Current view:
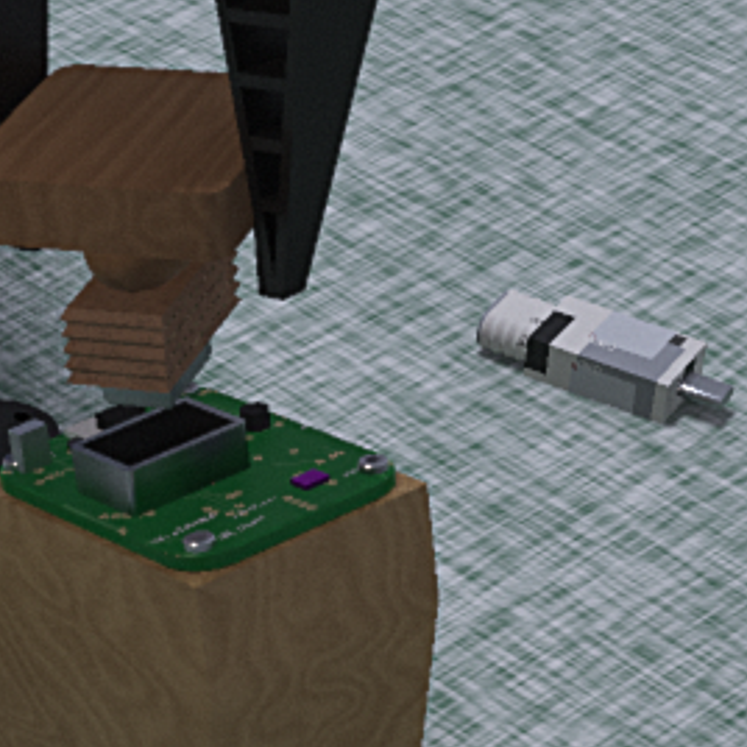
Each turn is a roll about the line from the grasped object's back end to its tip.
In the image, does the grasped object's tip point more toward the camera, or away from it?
Away
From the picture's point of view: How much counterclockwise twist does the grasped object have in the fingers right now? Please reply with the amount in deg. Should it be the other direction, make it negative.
21
